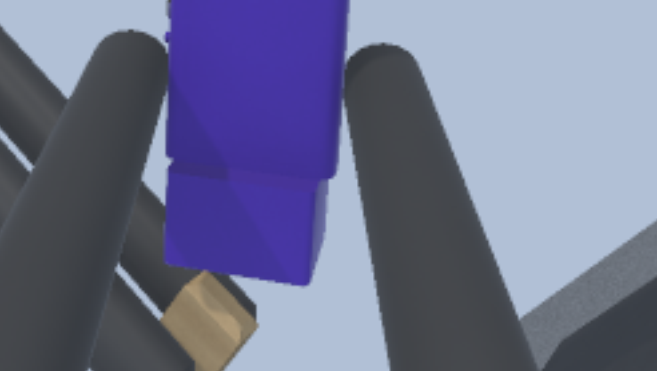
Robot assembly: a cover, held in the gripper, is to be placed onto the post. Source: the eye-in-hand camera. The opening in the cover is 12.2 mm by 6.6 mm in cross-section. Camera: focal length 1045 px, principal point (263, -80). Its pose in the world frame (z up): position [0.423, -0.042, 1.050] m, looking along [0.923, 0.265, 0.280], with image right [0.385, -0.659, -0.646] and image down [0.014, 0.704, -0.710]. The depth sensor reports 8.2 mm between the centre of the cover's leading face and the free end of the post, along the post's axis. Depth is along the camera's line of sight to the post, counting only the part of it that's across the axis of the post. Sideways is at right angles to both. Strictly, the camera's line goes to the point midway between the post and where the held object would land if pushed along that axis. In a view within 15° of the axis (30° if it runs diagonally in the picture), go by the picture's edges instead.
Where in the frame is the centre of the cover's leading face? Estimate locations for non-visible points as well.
(246, 249)
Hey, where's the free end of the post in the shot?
(226, 300)
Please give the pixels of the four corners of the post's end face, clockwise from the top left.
(200, 283), (211, 274), (252, 316), (241, 326)
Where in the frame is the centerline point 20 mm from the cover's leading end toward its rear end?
(253, 120)
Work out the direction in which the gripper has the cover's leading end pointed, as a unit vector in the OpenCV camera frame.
[-0.05, 0.98, 0.20]
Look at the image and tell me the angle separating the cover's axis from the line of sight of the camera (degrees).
61°
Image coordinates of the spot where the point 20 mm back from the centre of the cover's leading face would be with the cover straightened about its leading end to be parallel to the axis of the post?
(315, 156)
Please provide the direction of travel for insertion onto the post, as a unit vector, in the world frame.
[0.21, 0.97, -0.12]
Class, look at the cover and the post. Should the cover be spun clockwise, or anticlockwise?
clockwise
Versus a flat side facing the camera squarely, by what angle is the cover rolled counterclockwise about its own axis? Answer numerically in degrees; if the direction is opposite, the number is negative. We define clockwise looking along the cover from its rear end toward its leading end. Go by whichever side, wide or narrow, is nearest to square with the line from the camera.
-11
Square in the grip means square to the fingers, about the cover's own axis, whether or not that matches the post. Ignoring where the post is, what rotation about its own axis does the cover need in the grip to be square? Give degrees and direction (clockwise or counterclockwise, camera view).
11° counterclockwise
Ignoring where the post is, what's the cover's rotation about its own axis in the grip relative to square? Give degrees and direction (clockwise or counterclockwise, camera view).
11° clockwise
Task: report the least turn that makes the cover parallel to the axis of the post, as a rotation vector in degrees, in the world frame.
[30, -6, 1]
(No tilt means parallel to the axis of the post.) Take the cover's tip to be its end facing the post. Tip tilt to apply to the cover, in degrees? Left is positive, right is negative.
+30°
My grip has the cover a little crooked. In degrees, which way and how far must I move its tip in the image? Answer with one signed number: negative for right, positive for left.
30°
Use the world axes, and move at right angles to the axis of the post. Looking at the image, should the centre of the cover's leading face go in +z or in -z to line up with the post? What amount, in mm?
-z, 2.4 mm
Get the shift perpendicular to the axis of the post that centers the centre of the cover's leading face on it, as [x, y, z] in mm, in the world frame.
[-1.4, 0.0, -2.4]
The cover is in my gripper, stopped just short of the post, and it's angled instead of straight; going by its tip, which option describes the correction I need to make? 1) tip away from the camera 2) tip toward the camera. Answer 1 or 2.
1
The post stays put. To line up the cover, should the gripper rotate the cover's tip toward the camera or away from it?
Rotate the tip 5° away from the camera.
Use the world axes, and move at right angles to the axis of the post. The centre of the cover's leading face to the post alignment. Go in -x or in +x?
-x
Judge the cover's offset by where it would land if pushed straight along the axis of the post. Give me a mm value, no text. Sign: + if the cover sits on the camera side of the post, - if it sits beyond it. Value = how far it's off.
-1.7
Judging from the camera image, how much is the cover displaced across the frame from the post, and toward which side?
2.1 mm toward the left
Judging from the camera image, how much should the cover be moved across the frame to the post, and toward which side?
2.1 mm toward the right
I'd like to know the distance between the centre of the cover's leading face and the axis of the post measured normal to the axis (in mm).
2.7 mm
